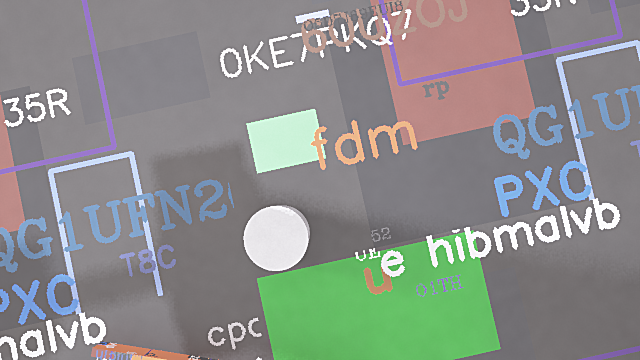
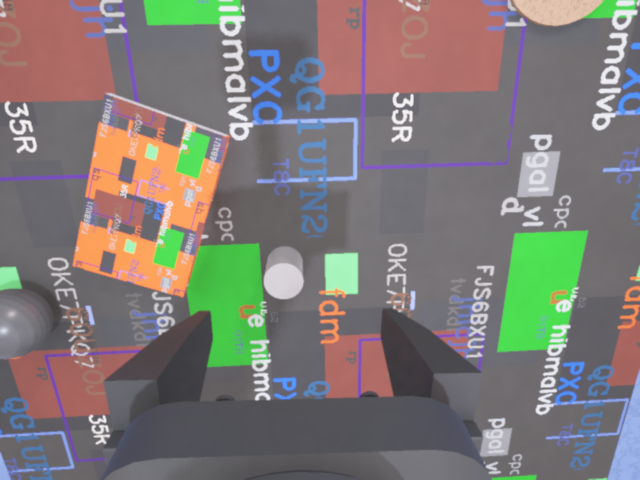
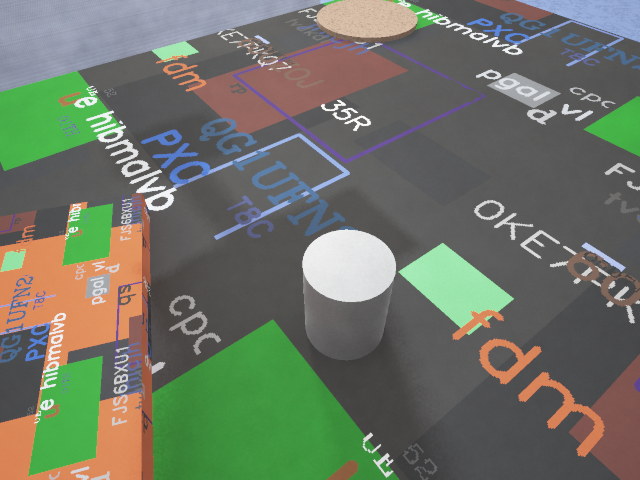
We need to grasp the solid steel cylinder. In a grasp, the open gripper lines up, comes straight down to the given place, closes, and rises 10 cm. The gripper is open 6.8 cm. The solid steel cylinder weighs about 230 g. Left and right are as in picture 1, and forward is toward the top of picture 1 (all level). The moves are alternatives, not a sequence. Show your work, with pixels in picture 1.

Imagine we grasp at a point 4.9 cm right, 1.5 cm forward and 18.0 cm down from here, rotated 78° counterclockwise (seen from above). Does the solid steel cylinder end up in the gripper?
Open fingertips: [209, 201] and [334, 204]
Their height above the table: 0.9 cm
Way in: clear.
The fingers overlap it by 3.0 cm from their tips.
Width at the pads: 3.0 cm
Once gripped, the pads press on it about 5° from head-on.
Weight: about 230 g
Center of mass: [279, 235], 1.4 cm horizontally from the middle of where it's gripped
The pads can hold that.
Answer: Yes

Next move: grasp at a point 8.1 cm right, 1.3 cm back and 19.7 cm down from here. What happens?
Open fingertips: [320, 193] and [341, 310]
Their height above the table: -0.8 cm
Way in: a finger hits the table at [311, 194].
Answer: A finger hits the table on the way in.

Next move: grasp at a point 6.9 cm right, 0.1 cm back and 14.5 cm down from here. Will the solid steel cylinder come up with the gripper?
Open fingertips: [295, 168] and [320, 310]
Their height above the table: 4.4 cm
Way in: clear.
Between the pads: nothing. They close 0.6 cm short of it.
Answer: No
